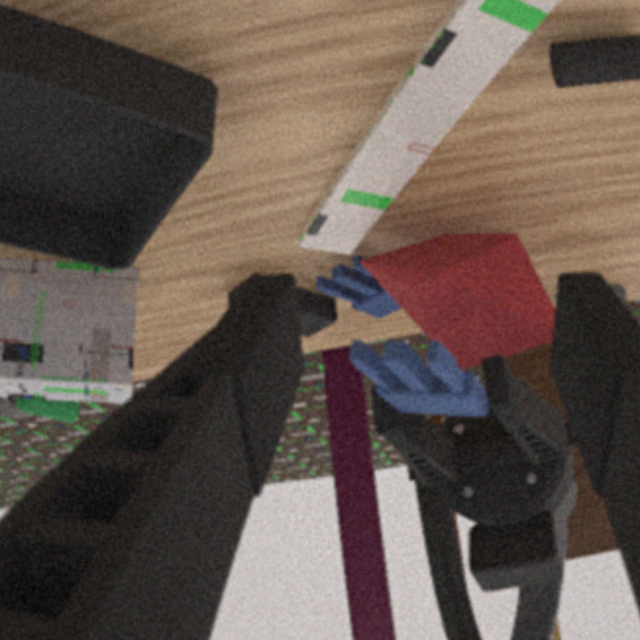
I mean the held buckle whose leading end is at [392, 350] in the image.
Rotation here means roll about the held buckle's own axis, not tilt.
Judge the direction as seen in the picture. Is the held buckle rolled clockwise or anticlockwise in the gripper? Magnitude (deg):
Clockwise, 16 degrees
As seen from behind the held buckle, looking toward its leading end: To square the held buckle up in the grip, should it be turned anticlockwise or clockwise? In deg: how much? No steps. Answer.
Clockwise, 16 degrees
